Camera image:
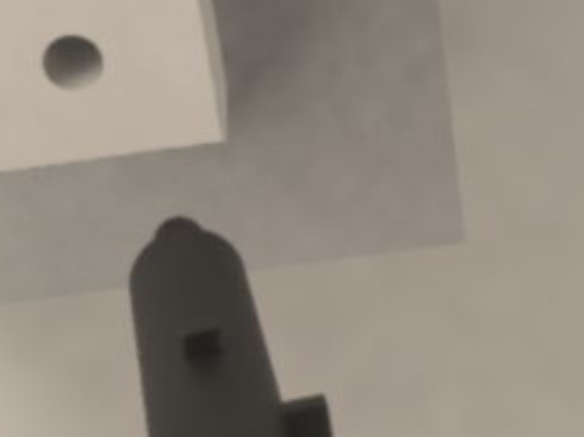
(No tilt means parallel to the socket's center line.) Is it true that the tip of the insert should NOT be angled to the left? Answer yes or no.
yes
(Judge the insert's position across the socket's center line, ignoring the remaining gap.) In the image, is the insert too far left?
No
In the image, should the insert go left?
Yes
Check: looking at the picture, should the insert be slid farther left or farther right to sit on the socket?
Farther left
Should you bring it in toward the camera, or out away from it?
In toward the camera
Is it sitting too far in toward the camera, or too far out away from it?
Too far out away from it
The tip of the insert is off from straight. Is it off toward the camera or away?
away
